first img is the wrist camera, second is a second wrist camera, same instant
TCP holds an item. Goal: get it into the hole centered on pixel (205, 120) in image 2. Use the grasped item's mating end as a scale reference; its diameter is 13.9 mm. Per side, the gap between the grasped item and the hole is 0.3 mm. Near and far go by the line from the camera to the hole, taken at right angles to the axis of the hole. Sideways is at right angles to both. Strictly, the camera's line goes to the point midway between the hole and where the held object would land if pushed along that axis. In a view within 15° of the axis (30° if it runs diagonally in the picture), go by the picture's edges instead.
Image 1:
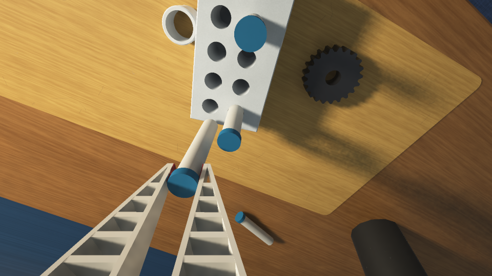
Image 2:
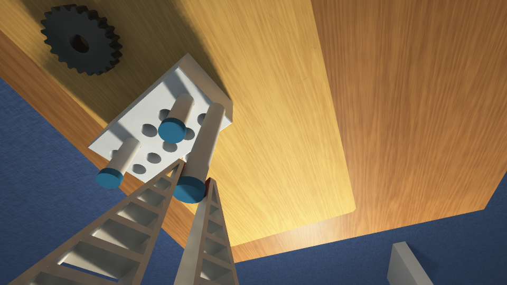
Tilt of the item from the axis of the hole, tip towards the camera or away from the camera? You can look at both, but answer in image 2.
towards
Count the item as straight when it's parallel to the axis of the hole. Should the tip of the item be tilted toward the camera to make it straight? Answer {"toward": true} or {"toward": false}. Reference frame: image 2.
{"toward": false}
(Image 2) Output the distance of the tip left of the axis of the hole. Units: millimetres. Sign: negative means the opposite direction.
-7.9
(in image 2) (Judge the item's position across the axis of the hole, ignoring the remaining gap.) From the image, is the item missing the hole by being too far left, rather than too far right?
No
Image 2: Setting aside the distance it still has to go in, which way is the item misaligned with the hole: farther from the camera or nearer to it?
Nearer
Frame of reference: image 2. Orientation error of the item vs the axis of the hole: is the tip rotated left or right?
right
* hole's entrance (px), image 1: (210, 106)
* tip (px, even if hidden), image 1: (210, 125)
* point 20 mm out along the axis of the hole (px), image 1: (204, 117)
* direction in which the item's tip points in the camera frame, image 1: [0.02, -0.44, 0.90]
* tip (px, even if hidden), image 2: (217, 109)
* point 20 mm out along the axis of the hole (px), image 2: (202, 133)
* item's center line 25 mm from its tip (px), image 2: (210, 127)
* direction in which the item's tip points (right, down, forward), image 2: [0.06, -0.65, 0.76]
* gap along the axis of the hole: 4.2 mm
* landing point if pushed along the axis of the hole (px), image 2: (217, 107)
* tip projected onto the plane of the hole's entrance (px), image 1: (211, 123)
